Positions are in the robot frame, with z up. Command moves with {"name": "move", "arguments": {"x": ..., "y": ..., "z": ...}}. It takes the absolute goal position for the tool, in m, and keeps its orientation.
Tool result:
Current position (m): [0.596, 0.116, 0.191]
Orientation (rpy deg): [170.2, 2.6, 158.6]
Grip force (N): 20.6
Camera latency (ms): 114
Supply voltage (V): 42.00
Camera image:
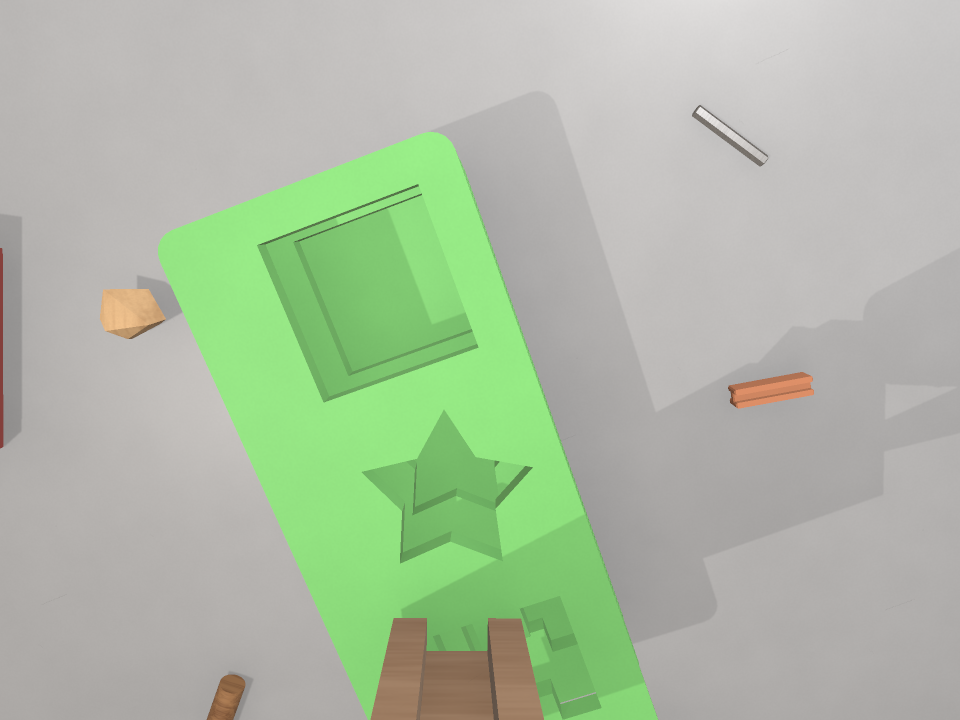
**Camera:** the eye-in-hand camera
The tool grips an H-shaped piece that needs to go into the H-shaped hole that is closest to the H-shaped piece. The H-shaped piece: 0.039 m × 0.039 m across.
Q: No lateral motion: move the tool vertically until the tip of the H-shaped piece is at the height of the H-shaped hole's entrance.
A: {"name": "move", "arguments": {"x": 0.596, "y": 0.116, "z": 0.186}}

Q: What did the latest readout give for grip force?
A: 20.6 N

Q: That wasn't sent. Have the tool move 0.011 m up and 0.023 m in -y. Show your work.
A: Now at [0.596, 0.116, 0.191]
Move by [0.000, -0.023, 0.011]
x: 0.596 + 0.000 = 0.596
y: 0.116 - 0.023 = 0.093
z: 0.191 + 0.011 = 0.202
Answer: {"name": "move", "arguments": {"x": 0.596, "y": 0.093, "z": 0.202}}
